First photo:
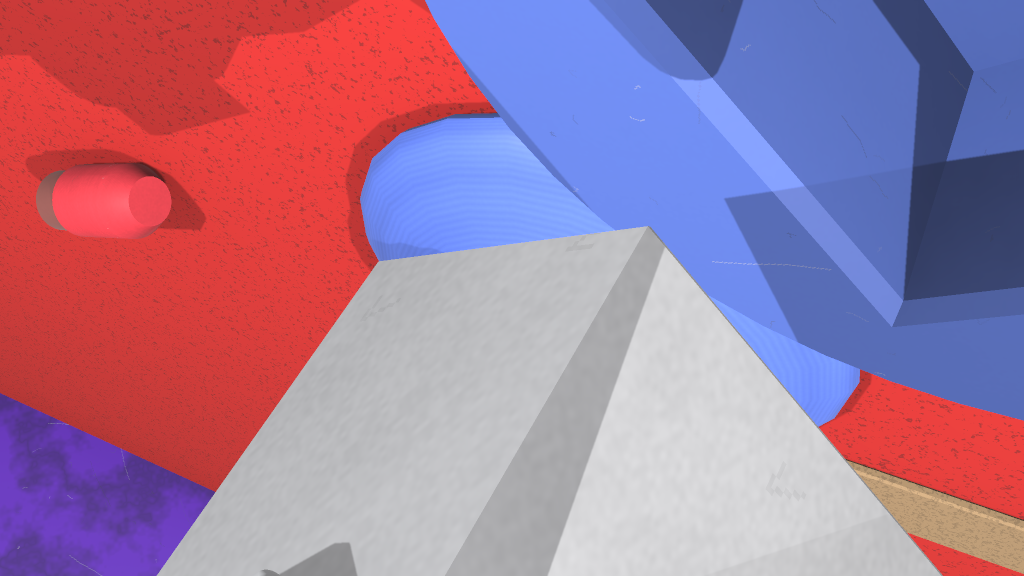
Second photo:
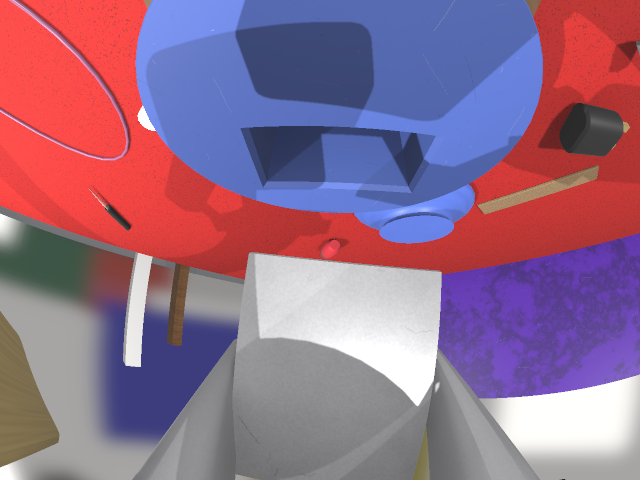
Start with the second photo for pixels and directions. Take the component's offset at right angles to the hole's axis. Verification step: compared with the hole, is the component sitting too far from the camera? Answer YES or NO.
YES

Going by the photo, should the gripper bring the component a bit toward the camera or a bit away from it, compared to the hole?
A bit toward the camera, 4.7 mm.

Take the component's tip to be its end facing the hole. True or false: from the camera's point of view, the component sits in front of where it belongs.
False

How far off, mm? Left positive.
-0.9 mm

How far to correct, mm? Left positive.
0.9 mm

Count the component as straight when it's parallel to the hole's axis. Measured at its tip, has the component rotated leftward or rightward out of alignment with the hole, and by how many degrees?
Rightward, 4.2°

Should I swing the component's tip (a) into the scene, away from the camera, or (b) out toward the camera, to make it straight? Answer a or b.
a
